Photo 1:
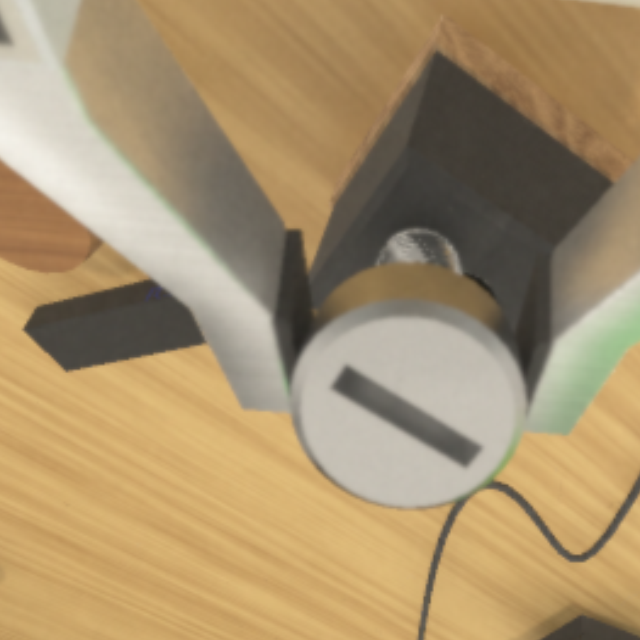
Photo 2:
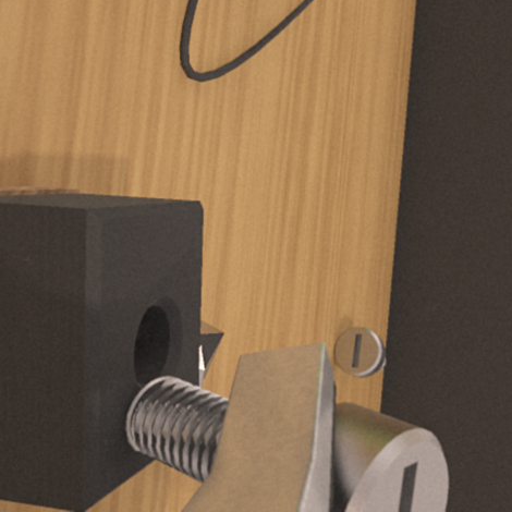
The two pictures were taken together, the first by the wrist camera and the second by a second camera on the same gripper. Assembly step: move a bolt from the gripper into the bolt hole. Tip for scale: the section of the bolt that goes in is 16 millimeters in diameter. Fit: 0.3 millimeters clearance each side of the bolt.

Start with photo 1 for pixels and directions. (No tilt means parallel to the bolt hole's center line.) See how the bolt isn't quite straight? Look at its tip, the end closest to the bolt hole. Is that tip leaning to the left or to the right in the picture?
Left
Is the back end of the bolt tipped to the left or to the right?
right
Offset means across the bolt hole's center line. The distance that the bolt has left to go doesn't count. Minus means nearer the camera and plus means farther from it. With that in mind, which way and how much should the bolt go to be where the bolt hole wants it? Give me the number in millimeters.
+10.5 mm
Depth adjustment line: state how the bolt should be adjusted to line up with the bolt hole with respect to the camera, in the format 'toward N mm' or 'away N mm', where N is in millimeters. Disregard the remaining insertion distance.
away 10.5 mm
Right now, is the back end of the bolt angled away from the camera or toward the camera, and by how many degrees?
Toward the camera, 23.5 degrees
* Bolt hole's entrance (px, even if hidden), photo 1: (455, 310)
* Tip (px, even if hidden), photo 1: (419, 269)
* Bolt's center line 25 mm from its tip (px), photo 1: (415, 319)
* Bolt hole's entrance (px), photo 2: (159, 346)
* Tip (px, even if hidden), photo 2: (156, 412)
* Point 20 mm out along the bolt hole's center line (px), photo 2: (251, 355)
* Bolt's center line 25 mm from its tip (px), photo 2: (245, 454)
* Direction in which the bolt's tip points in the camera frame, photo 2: [-0.80, -0.18, 0.57]
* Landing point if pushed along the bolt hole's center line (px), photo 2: (142, 411)
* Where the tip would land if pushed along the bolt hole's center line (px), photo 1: (422, 258)
